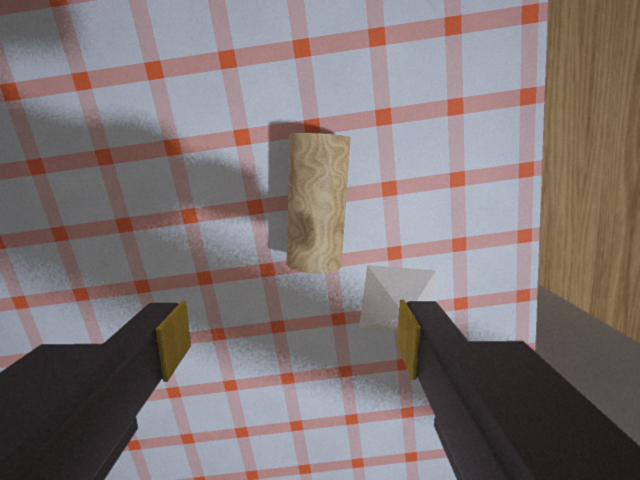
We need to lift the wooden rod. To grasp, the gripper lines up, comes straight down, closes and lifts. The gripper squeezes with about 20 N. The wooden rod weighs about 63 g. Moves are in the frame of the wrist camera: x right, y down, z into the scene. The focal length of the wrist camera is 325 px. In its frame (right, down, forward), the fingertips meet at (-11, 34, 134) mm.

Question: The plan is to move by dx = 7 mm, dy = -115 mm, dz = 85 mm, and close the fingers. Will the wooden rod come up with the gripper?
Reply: No.

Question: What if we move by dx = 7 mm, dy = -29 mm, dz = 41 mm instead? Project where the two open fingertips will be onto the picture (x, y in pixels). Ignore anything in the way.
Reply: (232, 249) and (392, 249)
